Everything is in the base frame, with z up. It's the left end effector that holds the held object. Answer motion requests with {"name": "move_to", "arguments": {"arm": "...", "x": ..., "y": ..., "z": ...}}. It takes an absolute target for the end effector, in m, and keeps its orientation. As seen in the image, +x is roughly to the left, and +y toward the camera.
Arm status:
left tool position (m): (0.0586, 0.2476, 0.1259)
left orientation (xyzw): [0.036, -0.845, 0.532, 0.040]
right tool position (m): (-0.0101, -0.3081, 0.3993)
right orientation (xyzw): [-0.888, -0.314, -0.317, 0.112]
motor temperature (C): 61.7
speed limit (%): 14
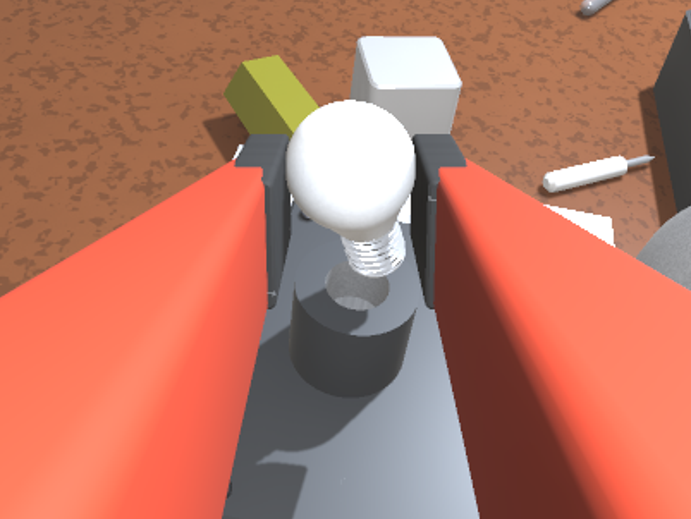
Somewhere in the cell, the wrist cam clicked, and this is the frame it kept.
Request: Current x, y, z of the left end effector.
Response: (0.0586, 0.2476, 0.1259)
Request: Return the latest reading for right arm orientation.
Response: [-0.888, -0.314, -0.317, 0.112]
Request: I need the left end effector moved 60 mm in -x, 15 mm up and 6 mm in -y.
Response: {"name": "move_to", "arguments": {"arm": "left", "x": -0.0014, "y": 0.2416, "z": 0.1409}}
